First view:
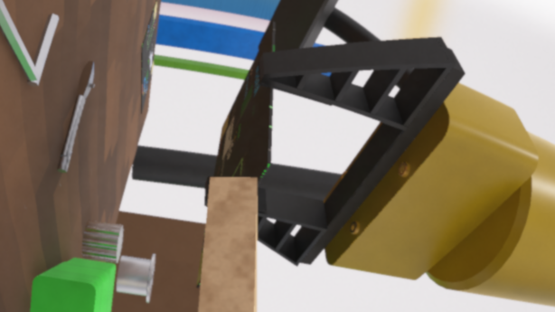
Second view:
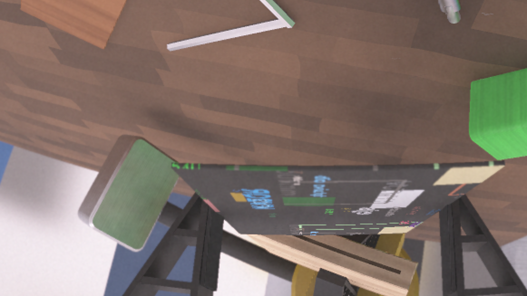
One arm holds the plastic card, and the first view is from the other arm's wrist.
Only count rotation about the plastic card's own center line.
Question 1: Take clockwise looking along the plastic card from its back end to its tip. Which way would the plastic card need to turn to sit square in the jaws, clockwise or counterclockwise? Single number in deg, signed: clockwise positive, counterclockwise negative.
2
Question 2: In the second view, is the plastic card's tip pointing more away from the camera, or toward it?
Away
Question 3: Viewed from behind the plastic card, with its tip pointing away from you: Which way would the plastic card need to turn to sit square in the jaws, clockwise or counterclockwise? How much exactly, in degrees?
2° clockwise
